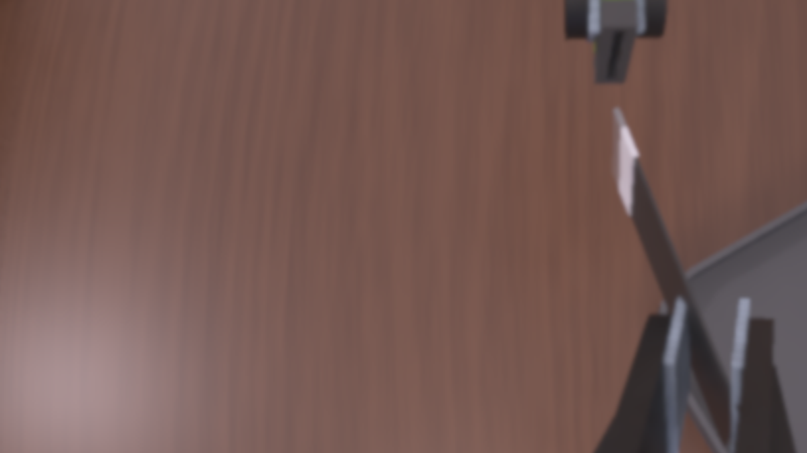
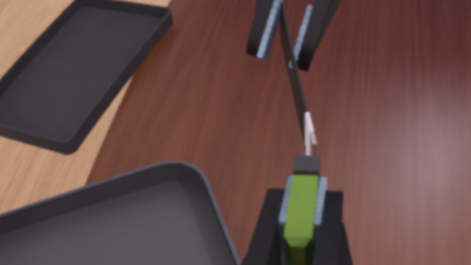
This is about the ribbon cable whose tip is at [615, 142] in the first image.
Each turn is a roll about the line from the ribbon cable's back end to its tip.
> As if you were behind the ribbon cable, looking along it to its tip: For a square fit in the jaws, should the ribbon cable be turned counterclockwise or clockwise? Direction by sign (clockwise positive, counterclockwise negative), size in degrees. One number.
-10
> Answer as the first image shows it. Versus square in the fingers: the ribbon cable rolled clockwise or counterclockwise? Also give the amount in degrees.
Clockwise, 10°
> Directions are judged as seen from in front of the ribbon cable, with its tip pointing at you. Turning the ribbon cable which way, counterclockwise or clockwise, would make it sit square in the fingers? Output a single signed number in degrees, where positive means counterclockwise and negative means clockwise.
-10
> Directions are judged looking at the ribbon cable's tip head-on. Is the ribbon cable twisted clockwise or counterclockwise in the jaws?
Counterclockwise
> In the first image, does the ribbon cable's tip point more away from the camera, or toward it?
Away
